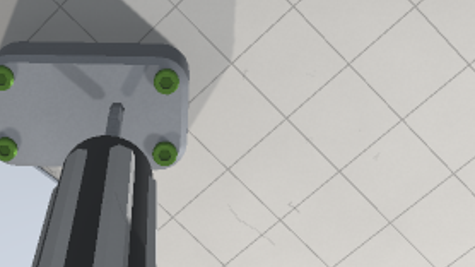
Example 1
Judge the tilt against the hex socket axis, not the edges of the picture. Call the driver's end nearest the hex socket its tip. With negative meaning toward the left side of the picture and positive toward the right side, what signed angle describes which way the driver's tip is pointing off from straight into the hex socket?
-2°

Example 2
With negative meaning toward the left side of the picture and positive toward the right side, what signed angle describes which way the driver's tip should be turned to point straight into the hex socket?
+2°

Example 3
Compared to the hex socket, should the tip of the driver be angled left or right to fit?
Right.
